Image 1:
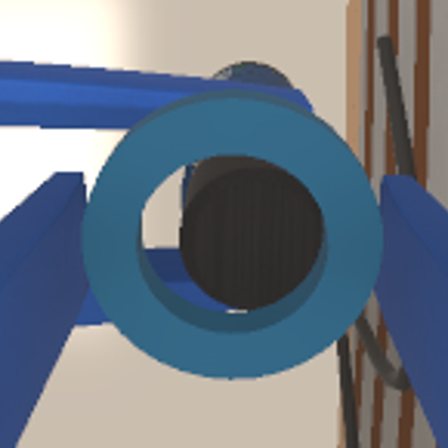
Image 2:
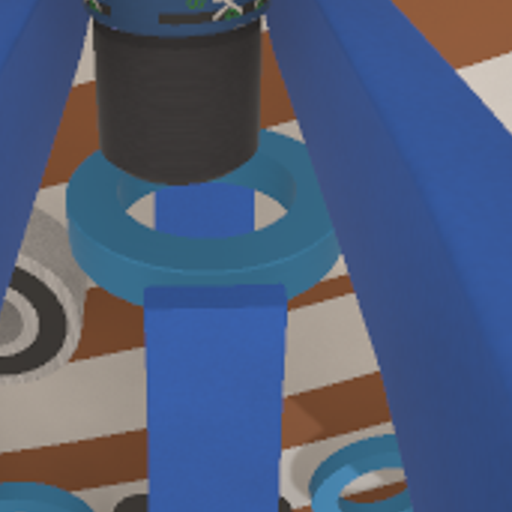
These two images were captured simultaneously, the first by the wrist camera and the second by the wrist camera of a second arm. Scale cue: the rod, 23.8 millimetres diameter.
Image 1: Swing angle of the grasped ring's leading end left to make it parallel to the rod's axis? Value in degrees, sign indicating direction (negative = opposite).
0
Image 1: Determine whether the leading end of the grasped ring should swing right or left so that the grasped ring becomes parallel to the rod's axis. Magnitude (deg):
0 deg
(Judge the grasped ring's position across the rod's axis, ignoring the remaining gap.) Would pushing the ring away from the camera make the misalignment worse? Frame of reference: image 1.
No
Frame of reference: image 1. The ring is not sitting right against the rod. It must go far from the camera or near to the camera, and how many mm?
Far from the camera, by 4.1 mm.
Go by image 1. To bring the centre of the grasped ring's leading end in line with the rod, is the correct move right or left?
Right
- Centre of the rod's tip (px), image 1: [256, 245]
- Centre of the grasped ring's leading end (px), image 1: [232, 229]
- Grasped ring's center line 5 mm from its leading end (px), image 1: [232, 241]
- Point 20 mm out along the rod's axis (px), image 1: [259, 298]
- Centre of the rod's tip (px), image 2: [179, 150]
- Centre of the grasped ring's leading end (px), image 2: [206, 186]
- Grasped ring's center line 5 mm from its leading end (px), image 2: [206, 214]
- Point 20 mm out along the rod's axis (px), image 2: [180, 257]
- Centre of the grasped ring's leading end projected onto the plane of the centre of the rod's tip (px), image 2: [206, 162]
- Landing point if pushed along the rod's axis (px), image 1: [232, 220]
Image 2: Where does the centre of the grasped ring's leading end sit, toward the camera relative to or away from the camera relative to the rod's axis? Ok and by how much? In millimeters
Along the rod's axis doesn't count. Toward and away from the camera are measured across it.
Toward, 3.6 mm
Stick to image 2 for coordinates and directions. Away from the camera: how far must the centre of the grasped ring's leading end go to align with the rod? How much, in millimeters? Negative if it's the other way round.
3.6
